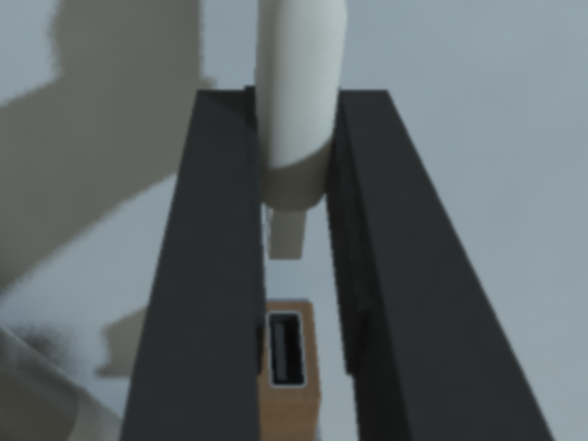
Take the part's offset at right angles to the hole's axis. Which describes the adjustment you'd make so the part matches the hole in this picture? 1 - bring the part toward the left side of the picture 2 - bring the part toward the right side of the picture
2

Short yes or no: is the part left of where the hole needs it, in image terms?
Yes

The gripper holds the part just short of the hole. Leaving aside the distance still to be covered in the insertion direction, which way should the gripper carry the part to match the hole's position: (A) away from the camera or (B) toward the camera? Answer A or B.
A

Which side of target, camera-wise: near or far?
Near.

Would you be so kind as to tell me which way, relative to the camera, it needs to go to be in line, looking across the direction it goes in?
Away from the camera
